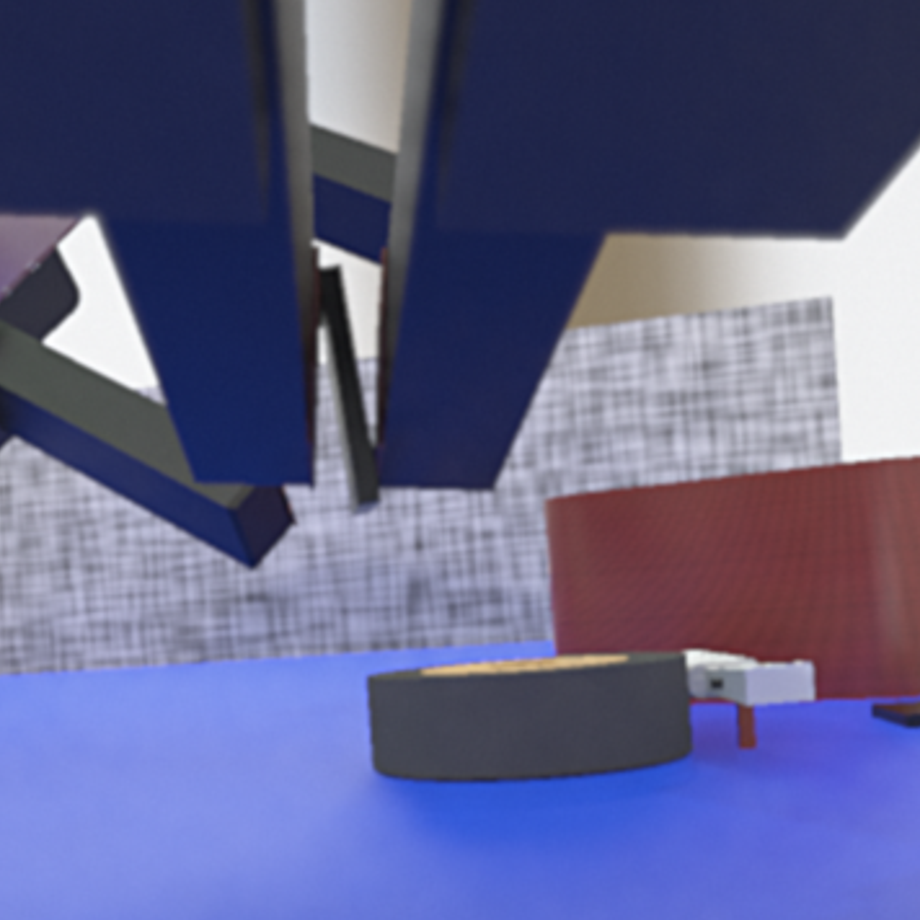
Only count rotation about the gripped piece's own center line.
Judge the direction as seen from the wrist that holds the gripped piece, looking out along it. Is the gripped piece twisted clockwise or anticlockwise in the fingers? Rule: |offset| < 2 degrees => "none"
anticlockwise
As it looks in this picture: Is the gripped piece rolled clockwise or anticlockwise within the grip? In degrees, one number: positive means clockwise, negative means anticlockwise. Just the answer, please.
-11.6
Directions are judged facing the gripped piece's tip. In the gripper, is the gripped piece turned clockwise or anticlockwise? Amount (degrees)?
clockwise, 11.6 degrees
